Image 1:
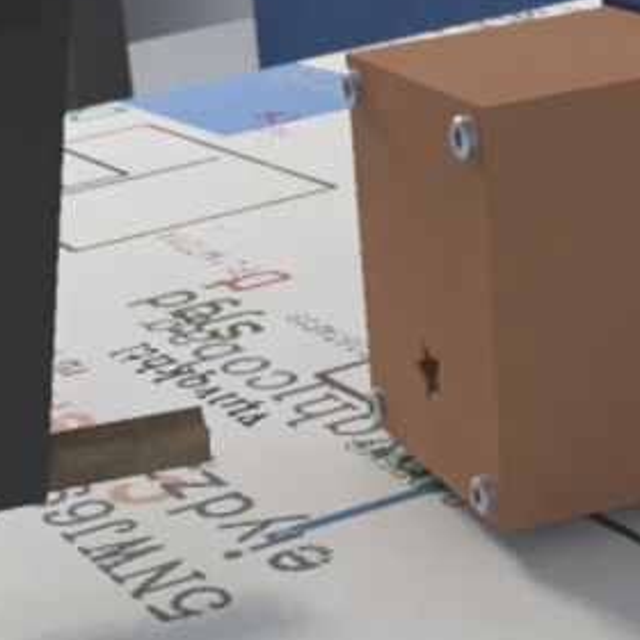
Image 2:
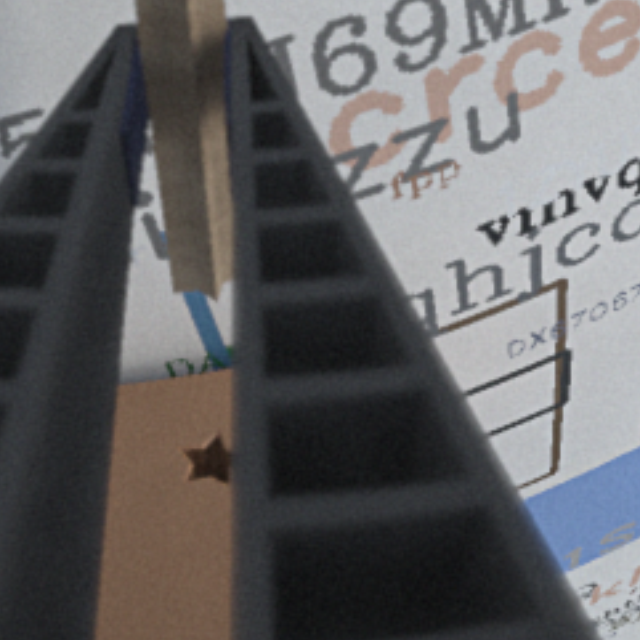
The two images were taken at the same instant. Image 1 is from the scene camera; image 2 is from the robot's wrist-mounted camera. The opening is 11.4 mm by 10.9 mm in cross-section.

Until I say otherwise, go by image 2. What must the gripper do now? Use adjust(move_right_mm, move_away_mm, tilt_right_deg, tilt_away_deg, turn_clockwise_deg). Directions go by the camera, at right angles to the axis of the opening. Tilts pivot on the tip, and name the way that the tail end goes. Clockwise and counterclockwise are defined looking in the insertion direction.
adjust(-2.3, -4.0, 0, 2, -10)
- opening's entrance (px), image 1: (428, 372)
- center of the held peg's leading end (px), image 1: (205, 434)
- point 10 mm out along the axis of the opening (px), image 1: (377, 383)
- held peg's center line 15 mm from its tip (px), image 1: (125, 449)
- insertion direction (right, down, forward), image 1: [0.96, -0.21, 0.15]
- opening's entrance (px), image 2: (212, 459)
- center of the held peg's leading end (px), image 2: (205, 277)
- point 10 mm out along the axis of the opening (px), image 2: (208, 428)
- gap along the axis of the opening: 42.4 mm
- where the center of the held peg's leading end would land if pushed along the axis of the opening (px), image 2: (223, 440)
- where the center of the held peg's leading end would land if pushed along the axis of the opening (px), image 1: (424, 388)
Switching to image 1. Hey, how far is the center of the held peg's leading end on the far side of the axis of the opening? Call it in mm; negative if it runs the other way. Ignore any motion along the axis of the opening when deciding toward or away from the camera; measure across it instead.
3.8
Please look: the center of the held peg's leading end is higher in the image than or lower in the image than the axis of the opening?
lower
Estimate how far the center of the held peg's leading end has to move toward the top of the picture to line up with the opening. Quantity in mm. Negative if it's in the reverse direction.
2.6
